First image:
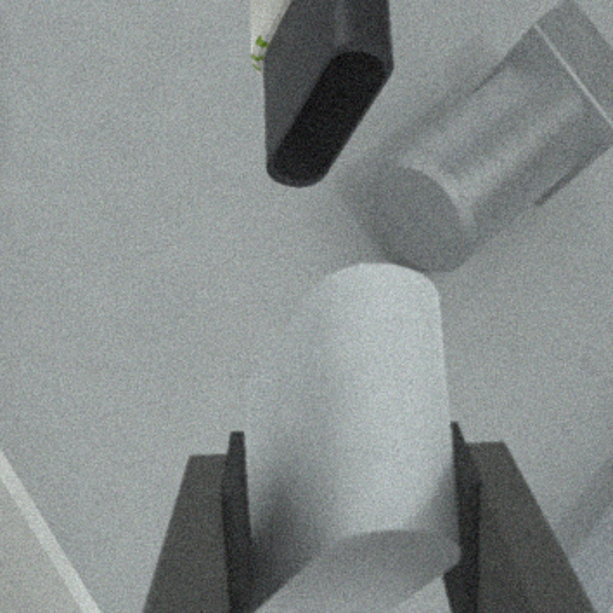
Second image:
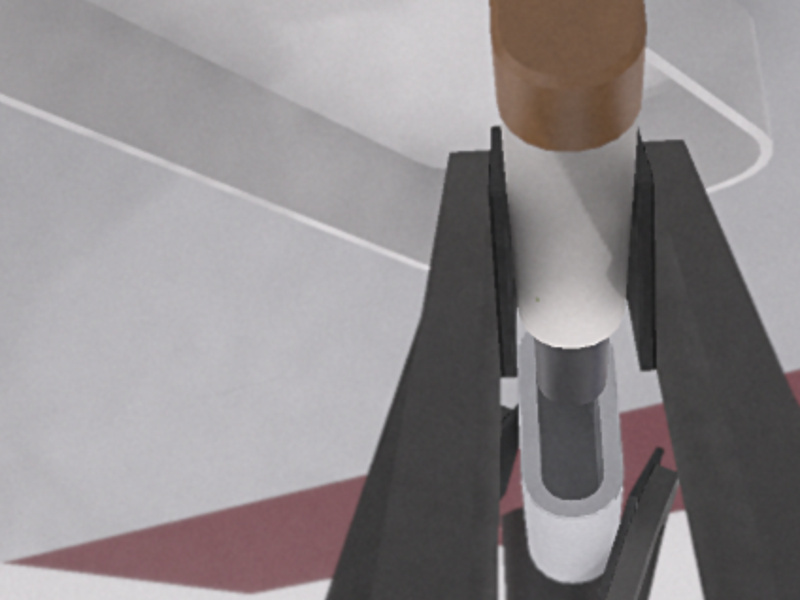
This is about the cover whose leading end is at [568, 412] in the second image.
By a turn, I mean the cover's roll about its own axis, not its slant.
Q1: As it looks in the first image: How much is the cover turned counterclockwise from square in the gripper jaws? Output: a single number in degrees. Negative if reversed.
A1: -25
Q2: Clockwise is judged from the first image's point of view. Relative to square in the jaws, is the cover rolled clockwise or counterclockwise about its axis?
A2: Clockwise
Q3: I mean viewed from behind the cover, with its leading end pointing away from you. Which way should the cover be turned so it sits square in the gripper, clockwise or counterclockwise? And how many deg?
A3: 25 degrees counterclockwise
